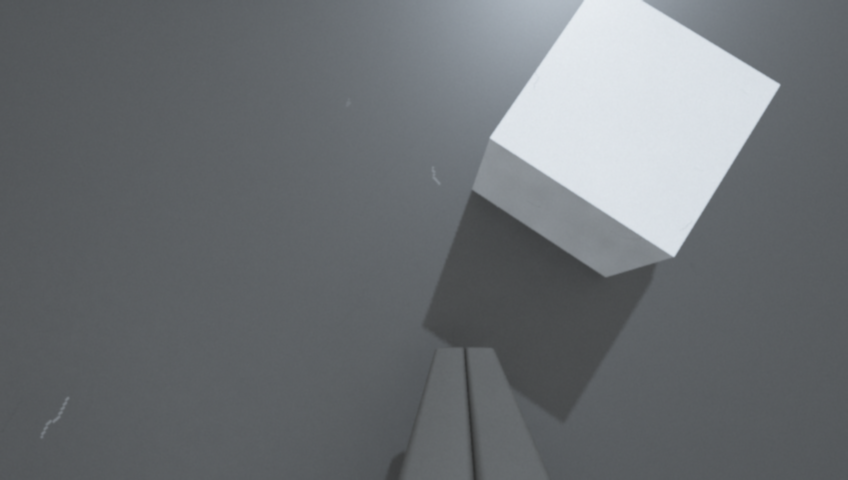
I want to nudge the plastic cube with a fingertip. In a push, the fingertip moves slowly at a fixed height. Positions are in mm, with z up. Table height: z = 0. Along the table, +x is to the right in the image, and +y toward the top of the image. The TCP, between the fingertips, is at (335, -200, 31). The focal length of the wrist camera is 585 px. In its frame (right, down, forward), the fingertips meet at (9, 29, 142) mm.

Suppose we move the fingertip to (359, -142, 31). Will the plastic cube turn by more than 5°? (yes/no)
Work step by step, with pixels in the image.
The push goes from (463, 361) to (552, 131).
In the image, it goes mostly up.
The center of mass is at (603, 144). Projected to the push's height, it's at (611, 136).
The push's line passes left of the center of mass.
Pushing up, left of the center of mass, turns it clockwise.
Answer: yes

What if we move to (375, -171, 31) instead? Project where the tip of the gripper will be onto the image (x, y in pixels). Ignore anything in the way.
(620, 243)
